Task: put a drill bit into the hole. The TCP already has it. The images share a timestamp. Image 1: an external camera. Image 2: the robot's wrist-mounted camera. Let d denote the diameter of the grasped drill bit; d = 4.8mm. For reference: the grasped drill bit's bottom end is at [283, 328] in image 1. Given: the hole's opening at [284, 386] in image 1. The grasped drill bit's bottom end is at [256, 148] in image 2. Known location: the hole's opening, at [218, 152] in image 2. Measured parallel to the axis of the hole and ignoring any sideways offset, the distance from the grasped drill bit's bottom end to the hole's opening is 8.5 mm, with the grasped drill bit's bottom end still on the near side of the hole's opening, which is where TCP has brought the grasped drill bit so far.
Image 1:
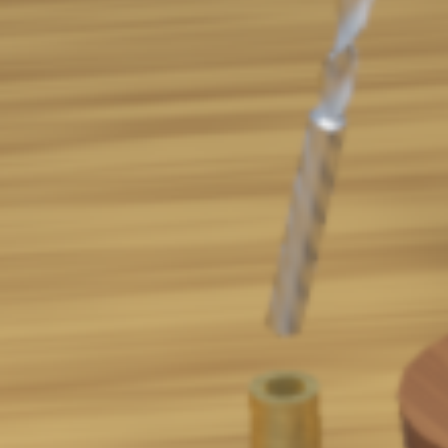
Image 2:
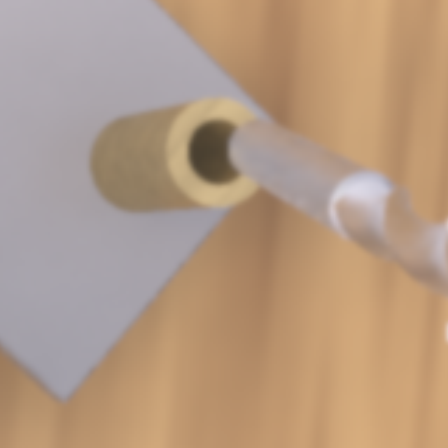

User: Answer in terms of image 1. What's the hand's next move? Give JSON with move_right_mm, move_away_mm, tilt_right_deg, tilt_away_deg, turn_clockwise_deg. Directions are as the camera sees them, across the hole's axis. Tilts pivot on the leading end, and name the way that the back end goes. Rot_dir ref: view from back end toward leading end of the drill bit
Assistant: {"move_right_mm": -0.1, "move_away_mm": -0.1, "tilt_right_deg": -12, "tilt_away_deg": 7, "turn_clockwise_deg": 0}
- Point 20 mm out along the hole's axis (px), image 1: [279, 248]
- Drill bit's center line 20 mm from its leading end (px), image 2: [319, 182]
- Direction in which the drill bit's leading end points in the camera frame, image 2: [-0.27, -0.21, 0.94]
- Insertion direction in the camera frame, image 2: [-0.41, -0.03, 0.91]
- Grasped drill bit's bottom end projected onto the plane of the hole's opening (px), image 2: [219, 153]
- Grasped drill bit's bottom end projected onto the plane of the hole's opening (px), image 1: [284, 386]
